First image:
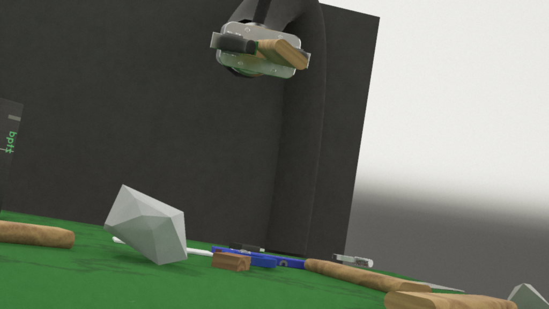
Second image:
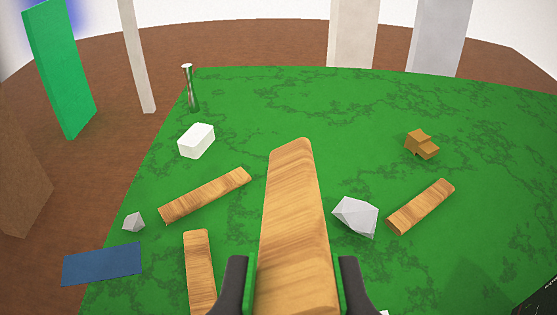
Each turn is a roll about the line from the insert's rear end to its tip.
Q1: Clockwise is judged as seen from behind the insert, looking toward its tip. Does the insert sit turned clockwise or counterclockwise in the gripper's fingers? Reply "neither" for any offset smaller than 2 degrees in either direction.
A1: counterclockwise
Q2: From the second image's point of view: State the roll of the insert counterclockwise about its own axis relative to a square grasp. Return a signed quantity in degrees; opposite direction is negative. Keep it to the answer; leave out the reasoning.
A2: 27.5
